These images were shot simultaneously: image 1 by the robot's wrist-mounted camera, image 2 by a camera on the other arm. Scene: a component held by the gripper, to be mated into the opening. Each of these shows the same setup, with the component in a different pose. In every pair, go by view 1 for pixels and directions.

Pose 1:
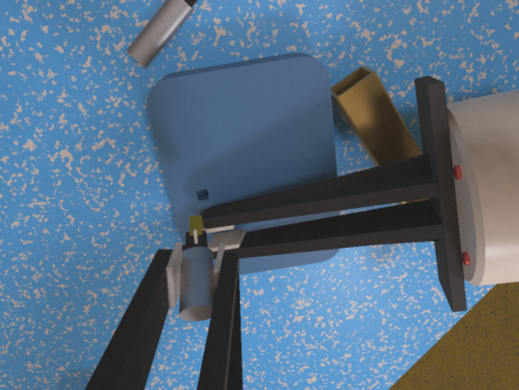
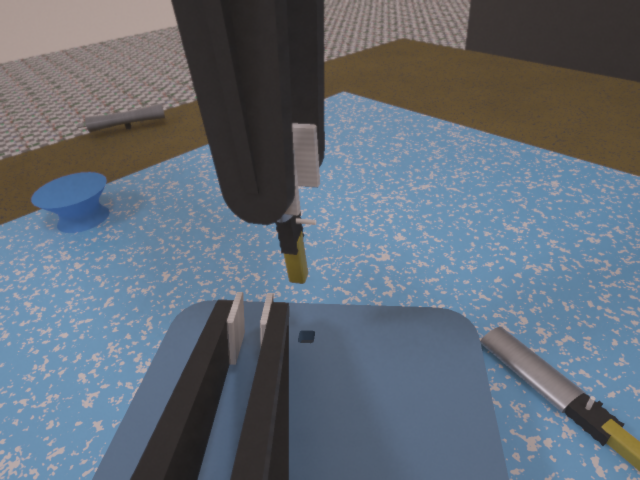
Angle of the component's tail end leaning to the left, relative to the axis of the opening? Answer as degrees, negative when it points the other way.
-5

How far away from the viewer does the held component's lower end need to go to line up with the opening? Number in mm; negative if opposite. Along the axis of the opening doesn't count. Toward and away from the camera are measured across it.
-1
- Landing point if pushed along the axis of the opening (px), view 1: (200, 195)
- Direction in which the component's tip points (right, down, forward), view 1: [-0.16, -0.40, 0.90]

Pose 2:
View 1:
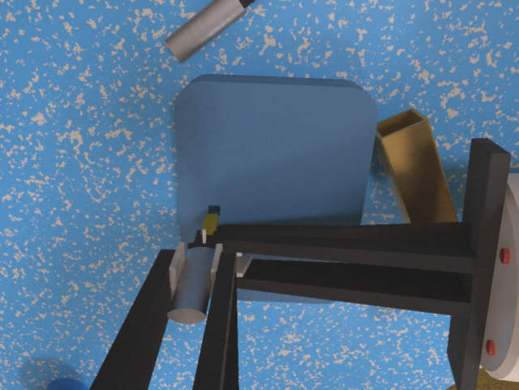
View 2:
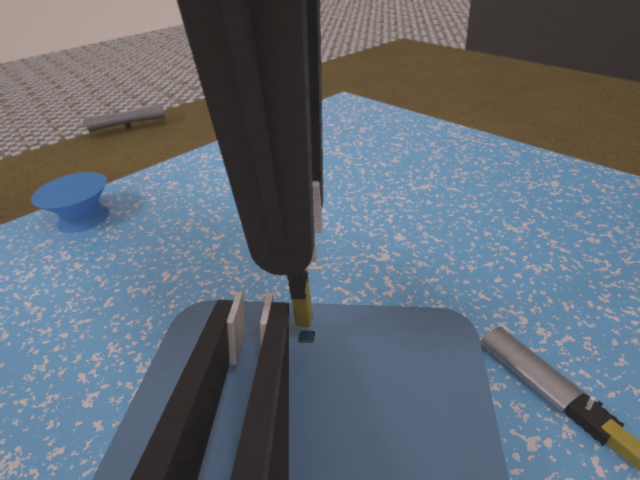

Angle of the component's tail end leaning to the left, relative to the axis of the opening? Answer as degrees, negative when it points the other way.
0

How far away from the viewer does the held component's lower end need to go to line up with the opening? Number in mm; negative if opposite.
0
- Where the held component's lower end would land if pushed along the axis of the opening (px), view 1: (214, 210)
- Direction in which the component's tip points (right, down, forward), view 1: [0.02, -0.42, 0.91]

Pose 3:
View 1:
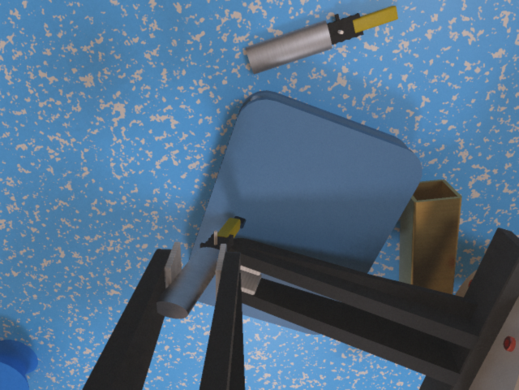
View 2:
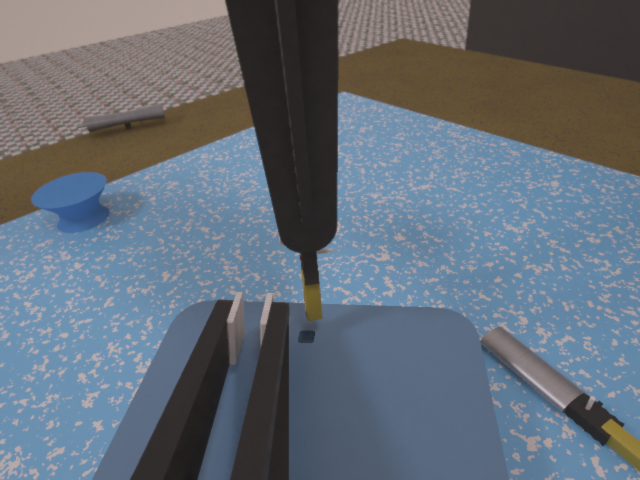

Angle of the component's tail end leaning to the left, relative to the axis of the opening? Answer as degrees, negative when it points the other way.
14

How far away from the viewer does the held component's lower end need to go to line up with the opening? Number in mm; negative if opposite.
3
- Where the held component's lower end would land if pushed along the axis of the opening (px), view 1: (235, 215)
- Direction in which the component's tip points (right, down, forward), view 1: [0.26, -0.36, 0.90]
